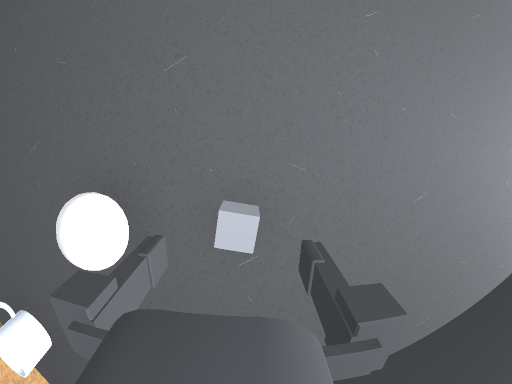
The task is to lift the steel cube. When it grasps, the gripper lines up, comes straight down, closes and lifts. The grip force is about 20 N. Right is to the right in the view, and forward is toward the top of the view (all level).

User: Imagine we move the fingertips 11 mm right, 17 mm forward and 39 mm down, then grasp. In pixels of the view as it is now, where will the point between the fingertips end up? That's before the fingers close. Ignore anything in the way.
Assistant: (249, 212)

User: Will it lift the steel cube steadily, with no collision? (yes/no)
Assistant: yes

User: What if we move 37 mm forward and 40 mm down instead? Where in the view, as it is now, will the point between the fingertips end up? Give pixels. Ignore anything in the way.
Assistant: (234, 186)

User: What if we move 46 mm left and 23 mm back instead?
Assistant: (167, 281)

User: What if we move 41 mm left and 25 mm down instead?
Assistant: (180, 238)

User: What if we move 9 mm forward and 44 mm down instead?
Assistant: (235, 220)
